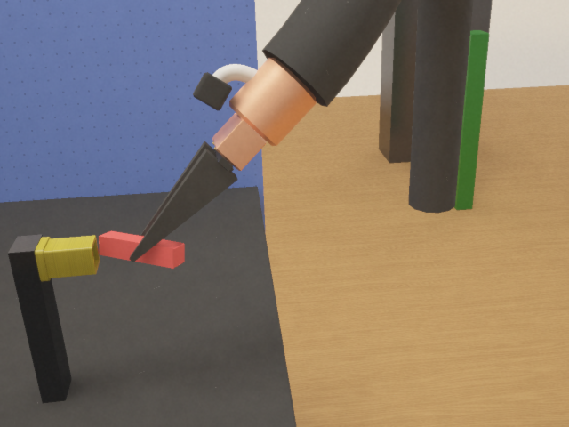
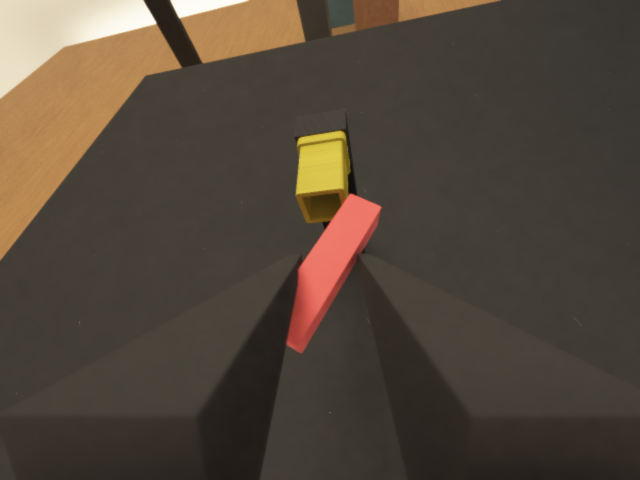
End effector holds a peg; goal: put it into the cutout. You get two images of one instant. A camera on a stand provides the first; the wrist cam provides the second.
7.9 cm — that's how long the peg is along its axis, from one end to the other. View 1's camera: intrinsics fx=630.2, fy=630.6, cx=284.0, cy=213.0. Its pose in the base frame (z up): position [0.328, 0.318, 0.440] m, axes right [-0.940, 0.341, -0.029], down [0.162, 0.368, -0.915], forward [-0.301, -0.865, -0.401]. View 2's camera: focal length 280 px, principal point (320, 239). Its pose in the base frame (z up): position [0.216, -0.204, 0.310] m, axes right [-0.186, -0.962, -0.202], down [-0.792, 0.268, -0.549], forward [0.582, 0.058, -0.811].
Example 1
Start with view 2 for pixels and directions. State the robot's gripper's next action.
Swing the peg's tail end 30 degrees right and 4 degrees to the near side, pivoting on its tip. Roll it 10 degrees counterclockwise, as seen from its tail end. Shift the peg 22.7 mm left and 2.6 mm to the far side. Then push it straight in.
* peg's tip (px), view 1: (104, 242)
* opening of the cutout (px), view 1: (95, 254)
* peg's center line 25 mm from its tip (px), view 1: (127, 246)
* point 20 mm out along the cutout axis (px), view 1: (119, 252)
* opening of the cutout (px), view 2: (323, 207)
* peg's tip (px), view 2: (364, 209)
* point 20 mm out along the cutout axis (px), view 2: (322, 236)
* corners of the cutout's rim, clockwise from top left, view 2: (301, 197), (338, 192), (343, 216), (310, 219)
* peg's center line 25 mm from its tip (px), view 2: (342, 244)
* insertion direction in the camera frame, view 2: [0.02, -0.83, 0.56]
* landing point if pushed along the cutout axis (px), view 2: (364, 202)
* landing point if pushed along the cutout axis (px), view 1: (99, 243)
